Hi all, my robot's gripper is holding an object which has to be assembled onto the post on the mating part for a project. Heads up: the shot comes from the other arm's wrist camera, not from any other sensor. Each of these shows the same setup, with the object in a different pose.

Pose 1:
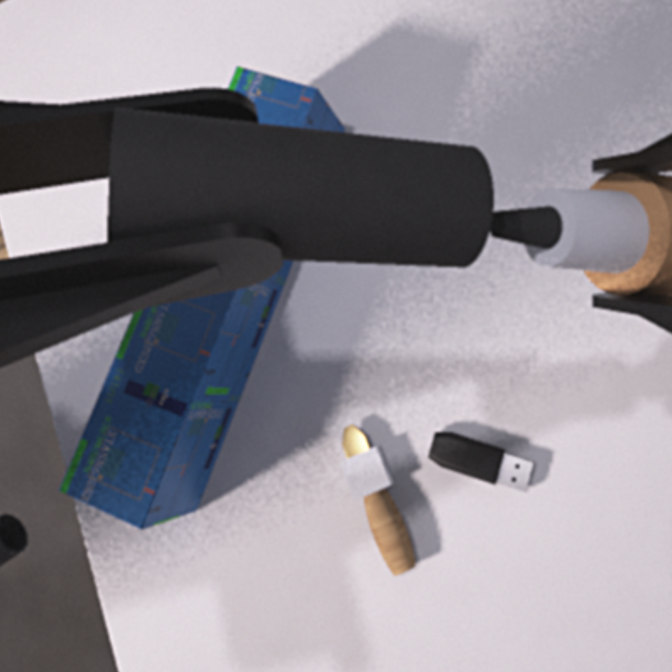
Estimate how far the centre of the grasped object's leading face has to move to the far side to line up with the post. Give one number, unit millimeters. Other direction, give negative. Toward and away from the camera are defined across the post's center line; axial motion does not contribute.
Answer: 3
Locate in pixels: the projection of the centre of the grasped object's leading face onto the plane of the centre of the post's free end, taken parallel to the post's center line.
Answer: (509, 210)

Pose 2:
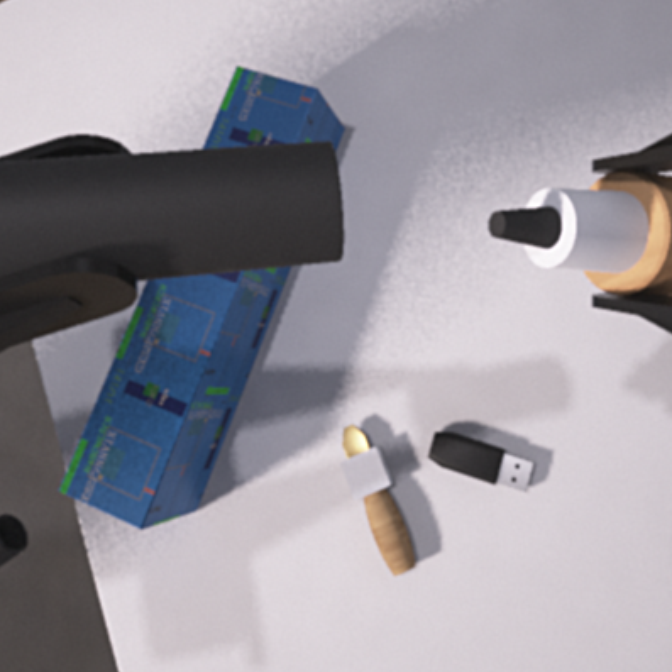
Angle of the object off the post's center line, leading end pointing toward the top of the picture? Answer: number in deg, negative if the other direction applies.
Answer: 9
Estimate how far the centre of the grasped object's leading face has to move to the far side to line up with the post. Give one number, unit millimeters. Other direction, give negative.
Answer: -8
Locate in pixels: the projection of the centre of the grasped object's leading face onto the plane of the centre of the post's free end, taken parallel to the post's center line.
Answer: (467, 211)

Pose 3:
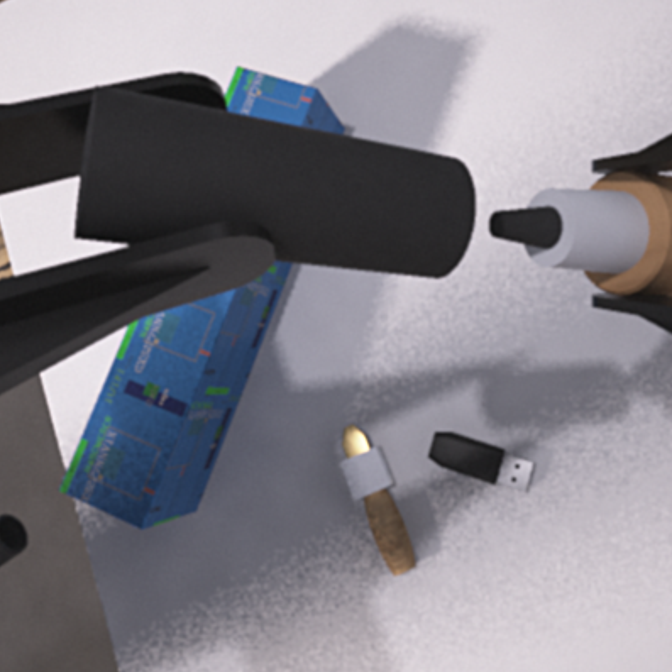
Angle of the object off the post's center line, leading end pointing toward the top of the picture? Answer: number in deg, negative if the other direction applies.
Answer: -4
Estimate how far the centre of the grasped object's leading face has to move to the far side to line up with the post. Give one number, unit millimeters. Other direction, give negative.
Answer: 2
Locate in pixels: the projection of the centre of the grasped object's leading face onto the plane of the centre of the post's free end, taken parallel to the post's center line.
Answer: (503, 222)

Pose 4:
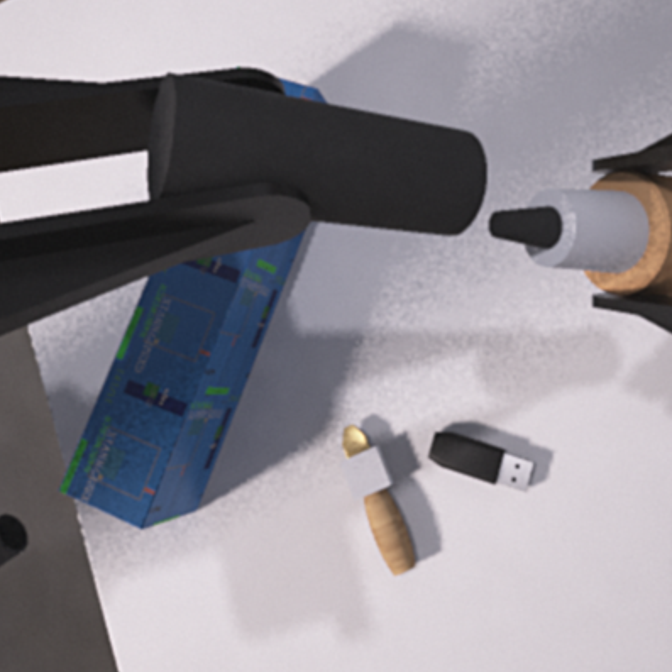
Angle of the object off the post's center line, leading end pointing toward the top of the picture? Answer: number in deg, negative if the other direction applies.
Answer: -3
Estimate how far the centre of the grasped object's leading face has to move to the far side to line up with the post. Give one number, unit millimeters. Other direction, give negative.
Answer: -11
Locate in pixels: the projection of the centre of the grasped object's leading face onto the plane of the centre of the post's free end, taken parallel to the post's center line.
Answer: (460, 183)
